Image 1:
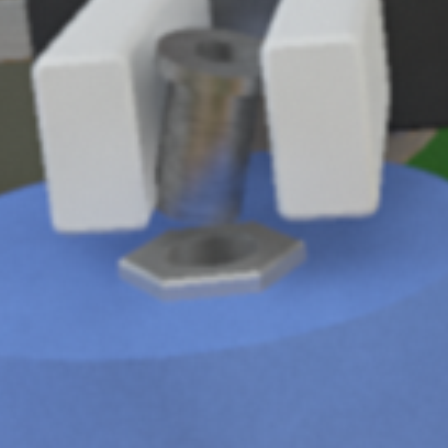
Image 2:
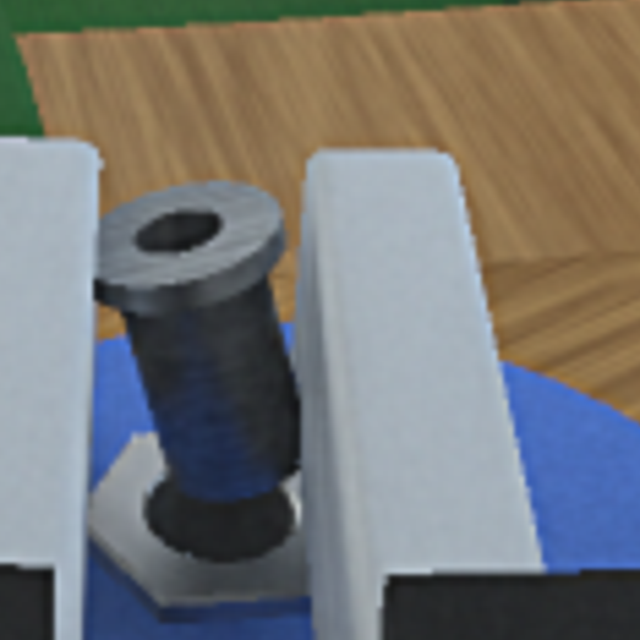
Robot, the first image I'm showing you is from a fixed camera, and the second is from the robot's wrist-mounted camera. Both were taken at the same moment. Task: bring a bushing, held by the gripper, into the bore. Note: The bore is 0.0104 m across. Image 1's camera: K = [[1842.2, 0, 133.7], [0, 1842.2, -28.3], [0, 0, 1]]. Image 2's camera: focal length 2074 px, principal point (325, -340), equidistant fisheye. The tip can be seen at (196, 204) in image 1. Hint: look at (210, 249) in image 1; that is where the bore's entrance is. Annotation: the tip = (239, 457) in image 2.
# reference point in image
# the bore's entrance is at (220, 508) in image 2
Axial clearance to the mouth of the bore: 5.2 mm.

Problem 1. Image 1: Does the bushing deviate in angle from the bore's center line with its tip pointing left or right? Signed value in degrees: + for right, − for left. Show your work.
Tip at (196, 204)
10 mm back along its center line: (209, 121)
If it were straight, that would be at (186, 115)
The difference has a component of 22.1 px right
At about 9.29 px/mm, that's 22.1 / 9.29 = 2.4 mm
Its tail end leans asin(2.4 / 10) = 14° that way, so its tip points left
Answer: -14

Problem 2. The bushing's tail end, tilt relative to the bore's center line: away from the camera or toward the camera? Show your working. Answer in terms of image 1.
If it were straight, the bushing would be seen about 73° from end-on
It's seen about 64° from end-on
Its tail end leans 73 - 64 = 9° toward the camera, so its tip points away from the camera
Answer: toward
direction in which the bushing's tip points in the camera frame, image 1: [-0.12, 0.94, 0.33]
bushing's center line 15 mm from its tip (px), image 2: (188, 272)
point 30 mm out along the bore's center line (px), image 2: (242, 151)
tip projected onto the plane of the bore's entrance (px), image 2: (235, 512)
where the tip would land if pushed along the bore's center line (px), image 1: (201, 249)
